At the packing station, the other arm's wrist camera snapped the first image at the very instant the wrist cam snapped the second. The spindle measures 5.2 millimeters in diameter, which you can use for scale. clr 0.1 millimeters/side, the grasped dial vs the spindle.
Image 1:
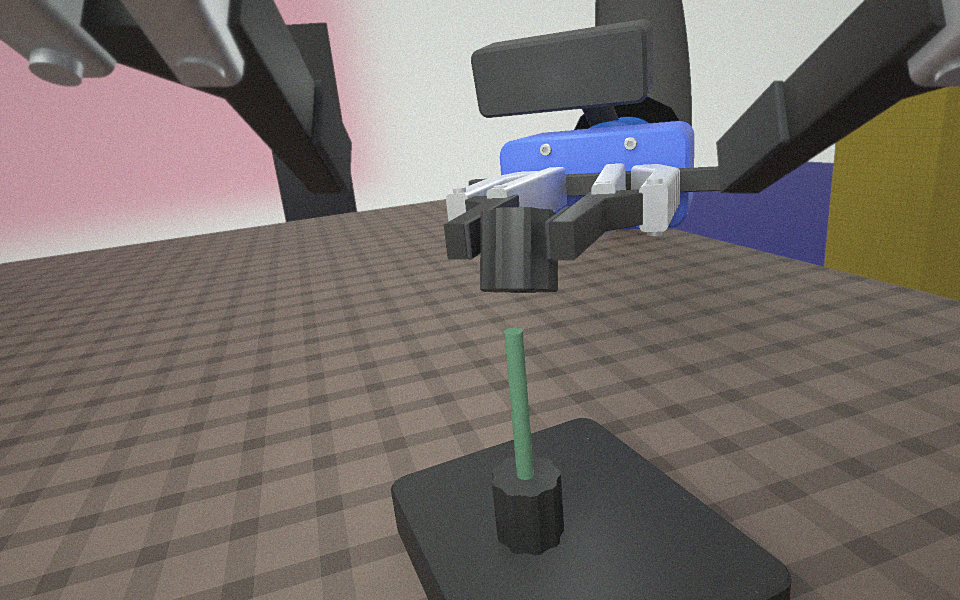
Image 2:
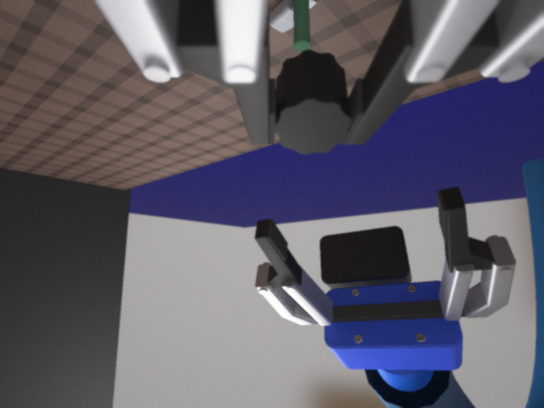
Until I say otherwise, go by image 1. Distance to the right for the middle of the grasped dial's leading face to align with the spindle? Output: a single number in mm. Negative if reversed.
-2
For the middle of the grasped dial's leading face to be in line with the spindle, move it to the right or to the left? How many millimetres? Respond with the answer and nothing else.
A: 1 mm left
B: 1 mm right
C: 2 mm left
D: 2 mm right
C
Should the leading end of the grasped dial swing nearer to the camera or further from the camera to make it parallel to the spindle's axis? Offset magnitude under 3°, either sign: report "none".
Further
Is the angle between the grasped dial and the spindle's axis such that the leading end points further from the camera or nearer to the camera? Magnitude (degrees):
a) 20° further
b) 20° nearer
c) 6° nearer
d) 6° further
b
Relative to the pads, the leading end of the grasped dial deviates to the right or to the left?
Right
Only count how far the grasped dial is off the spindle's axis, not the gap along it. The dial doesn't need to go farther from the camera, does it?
Yes, it does.
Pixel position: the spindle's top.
(513, 331)
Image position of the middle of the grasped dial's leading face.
(518, 291)
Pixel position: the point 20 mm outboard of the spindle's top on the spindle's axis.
(507, 261)
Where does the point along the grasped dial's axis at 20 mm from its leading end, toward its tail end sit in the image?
(518, 217)
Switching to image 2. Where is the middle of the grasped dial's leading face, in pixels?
(310, 80)
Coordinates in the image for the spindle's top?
(302, 46)
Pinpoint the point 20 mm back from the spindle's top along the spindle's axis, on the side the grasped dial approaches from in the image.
(303, 105)
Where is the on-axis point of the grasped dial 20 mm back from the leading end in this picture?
(312, 127)
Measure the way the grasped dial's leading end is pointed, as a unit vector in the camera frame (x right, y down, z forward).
[0.04, -0.85, 0.53]
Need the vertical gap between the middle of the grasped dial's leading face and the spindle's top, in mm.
12 mm
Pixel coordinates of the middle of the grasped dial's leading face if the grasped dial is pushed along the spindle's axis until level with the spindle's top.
(309, 46)
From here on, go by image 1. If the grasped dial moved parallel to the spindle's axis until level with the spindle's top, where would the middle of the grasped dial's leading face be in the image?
(521, 331)
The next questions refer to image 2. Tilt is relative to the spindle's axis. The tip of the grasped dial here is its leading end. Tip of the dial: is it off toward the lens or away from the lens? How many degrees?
Away from the lens, 21°
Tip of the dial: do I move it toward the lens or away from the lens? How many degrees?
Toward the lens, 21°
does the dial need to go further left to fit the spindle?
yes
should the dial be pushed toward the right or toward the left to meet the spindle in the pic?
toward the left
